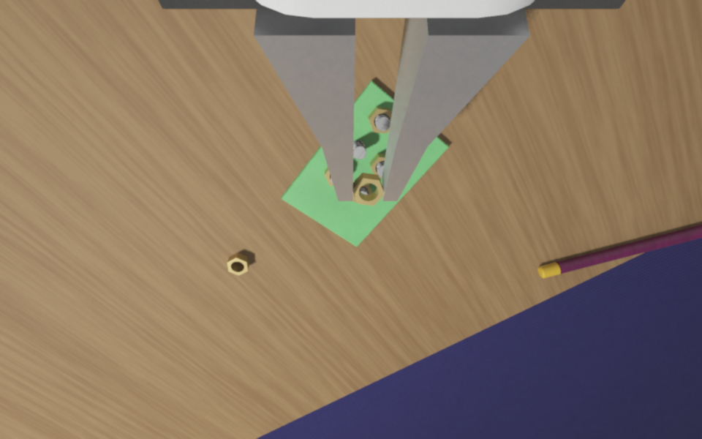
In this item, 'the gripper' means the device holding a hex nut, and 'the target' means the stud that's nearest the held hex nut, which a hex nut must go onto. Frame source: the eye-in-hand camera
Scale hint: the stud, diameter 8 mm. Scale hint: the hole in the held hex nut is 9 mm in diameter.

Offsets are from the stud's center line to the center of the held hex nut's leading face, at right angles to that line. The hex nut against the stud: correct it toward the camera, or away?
toward the camera

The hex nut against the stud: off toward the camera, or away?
away

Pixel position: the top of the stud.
(359, 153)

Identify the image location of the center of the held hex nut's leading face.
(367, 186)

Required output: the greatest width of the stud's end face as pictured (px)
14

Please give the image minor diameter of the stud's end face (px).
13

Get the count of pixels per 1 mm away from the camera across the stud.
1.7

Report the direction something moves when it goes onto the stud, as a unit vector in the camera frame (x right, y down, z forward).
[-0.07, -0.49, 0.87]

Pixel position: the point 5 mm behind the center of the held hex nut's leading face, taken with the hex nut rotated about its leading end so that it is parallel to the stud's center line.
(368, 190)

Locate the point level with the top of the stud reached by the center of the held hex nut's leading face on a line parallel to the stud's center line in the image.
(359, 156)
